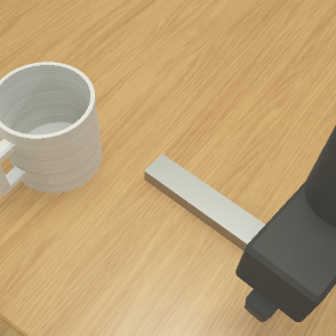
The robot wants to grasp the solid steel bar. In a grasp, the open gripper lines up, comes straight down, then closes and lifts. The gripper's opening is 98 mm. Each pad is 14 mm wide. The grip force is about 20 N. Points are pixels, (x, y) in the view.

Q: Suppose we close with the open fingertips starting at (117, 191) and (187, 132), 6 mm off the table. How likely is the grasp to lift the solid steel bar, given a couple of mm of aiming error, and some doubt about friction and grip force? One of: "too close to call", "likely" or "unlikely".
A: too close to call
